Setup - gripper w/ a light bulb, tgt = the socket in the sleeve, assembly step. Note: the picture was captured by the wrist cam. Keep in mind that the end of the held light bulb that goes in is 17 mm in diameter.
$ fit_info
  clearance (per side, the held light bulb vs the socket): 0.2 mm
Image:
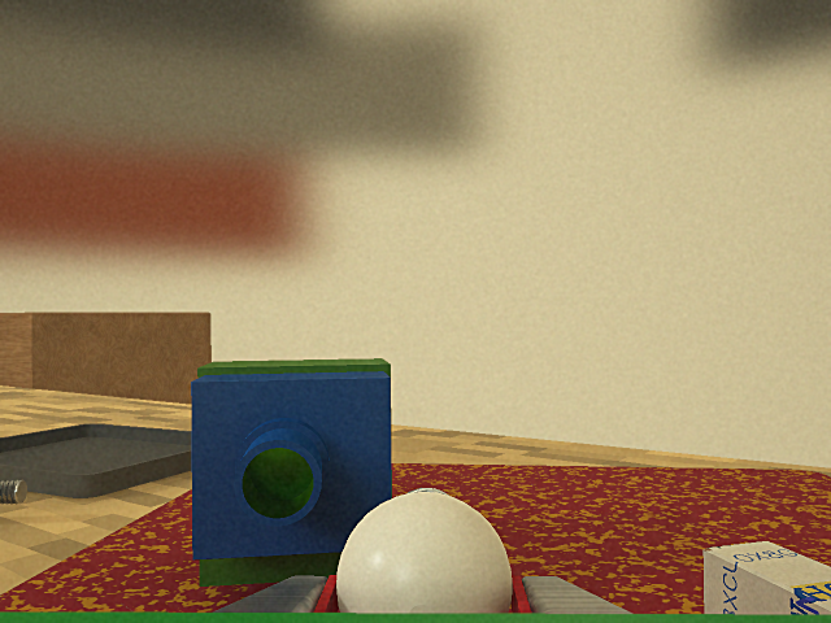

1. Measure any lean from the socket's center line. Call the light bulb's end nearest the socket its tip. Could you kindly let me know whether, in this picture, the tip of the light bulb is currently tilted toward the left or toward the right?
The tip is tilted toward the right.

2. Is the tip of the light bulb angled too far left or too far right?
Too far right

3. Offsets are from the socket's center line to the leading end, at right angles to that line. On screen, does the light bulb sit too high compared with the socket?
No

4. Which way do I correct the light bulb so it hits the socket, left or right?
left
